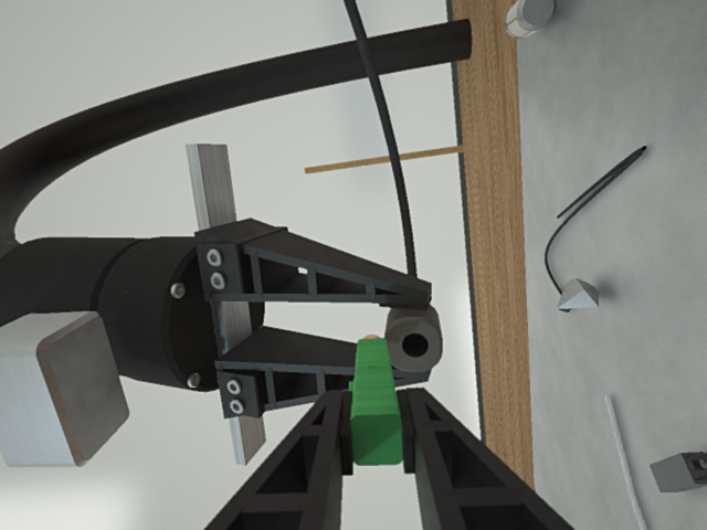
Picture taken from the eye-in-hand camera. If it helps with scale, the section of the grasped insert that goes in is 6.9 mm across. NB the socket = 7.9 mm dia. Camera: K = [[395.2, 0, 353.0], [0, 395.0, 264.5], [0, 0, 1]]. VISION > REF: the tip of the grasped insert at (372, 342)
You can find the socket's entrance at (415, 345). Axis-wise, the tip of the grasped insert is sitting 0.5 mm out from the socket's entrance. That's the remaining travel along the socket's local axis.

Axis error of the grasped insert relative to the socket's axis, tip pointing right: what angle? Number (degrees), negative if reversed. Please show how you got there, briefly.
Tip at (372, 342)
30 mm back along its center line: (374, 398)
If it were straight, that would be at (359, 399)
The difference has a component of 14.8 px right
At about 4.24 px/mm, that's 14.8 / 4.24 = 3.5 mm
Its tail end leans asin(3.5 / 30) = 7° that way, so its tip points left
So: -7

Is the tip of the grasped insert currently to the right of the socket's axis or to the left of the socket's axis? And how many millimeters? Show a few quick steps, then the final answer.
Tip at (372, 342), socket at (415, 345)
Gap along the axis ≈ 0.5 mm
Pushed straight in, it lands at (372, 342)
Its miss has a component of 43.2 px left
Scale that way ≈ 3.27 px/mm
Offset = 43.2 / 3.27 = 13.2 mm
So: 13.2 mm left

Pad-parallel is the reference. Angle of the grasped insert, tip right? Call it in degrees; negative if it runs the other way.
0

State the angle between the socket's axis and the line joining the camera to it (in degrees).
26

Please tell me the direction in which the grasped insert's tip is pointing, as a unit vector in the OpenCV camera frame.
[0.02, -0.25, 0.97]

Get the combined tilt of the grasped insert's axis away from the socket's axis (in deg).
7
